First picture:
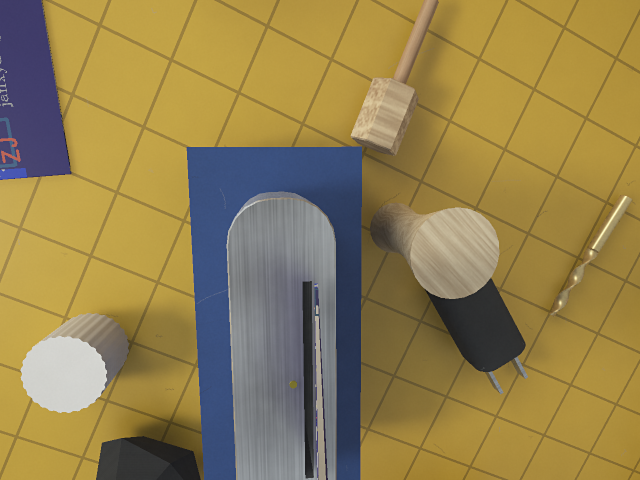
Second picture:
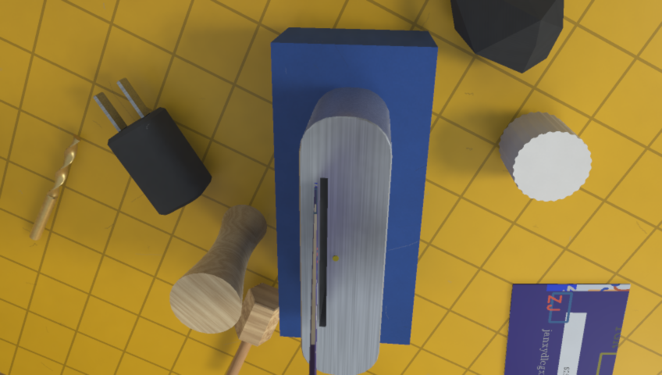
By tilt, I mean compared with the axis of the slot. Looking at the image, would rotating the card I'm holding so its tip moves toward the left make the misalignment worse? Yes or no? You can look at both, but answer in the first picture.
No

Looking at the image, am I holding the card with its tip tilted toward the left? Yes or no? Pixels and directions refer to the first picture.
No

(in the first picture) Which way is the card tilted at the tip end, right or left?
Right

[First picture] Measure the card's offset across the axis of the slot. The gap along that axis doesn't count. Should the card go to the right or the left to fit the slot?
It should go to the left.

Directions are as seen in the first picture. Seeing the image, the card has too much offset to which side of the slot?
The right
